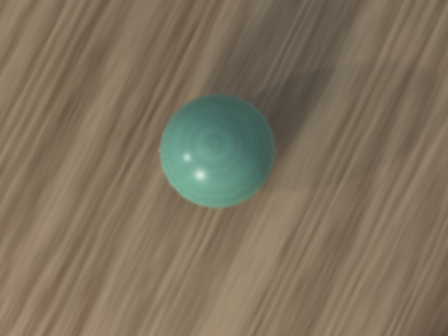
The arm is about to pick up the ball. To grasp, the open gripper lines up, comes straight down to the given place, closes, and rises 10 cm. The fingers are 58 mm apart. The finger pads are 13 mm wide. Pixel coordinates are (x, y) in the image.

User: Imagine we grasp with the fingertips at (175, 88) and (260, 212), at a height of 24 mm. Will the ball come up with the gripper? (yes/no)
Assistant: yes
